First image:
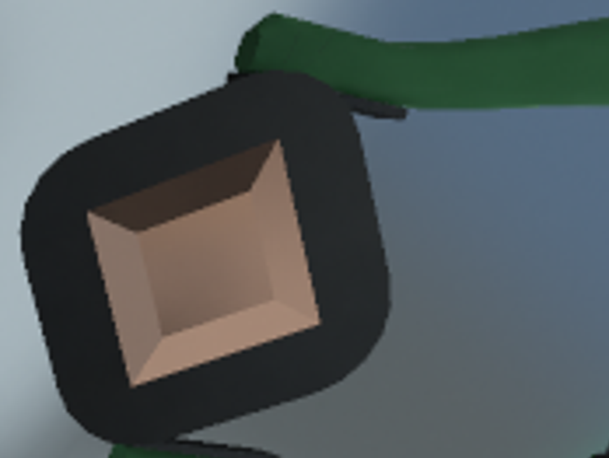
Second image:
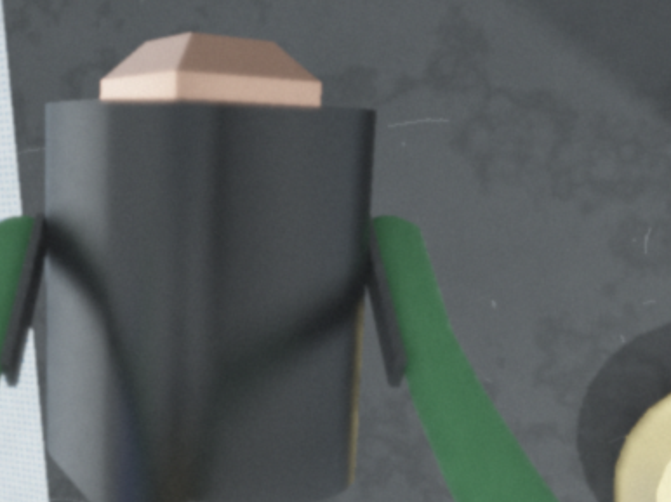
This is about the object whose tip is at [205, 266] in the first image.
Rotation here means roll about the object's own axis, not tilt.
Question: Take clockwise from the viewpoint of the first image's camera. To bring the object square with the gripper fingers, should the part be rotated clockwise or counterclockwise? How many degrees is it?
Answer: clockwise, 31°

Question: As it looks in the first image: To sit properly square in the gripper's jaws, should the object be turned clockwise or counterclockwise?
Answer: clockwise

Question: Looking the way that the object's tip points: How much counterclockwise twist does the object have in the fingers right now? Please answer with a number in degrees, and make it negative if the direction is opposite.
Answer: -31
